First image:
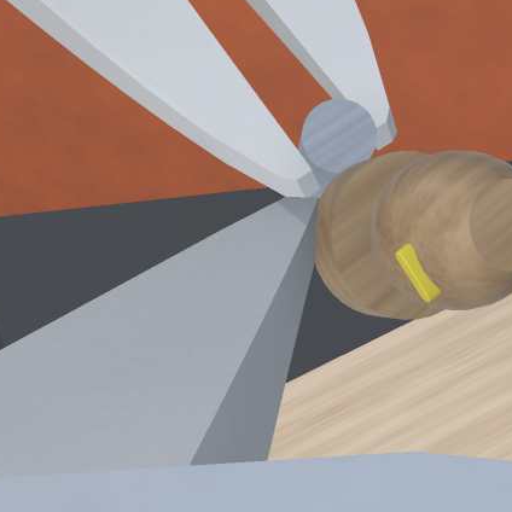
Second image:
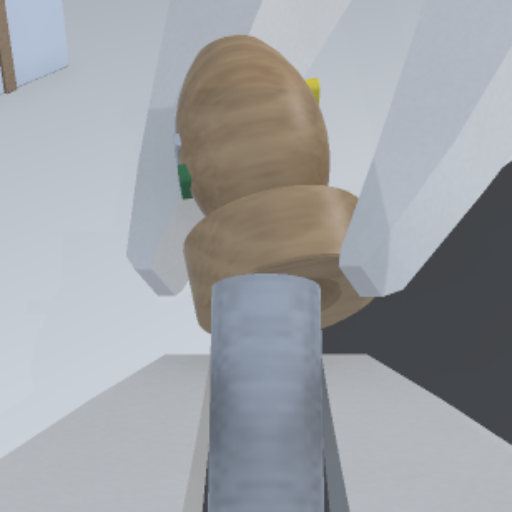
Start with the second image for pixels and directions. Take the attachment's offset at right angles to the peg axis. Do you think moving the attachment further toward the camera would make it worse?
No
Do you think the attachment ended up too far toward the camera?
No
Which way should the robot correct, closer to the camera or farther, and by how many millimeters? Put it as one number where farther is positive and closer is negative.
-16.1 mm
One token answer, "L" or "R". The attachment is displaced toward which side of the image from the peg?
R
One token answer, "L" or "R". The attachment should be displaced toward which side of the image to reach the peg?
L
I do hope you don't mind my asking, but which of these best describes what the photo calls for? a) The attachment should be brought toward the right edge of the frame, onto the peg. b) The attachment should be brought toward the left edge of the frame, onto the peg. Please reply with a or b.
b
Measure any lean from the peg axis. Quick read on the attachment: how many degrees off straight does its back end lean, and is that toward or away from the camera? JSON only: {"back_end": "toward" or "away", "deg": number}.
{"back_end": "away", "deg": 8}
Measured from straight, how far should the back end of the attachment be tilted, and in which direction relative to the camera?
8°, toward the camera
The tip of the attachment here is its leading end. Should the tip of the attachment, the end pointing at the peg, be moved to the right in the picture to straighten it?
No
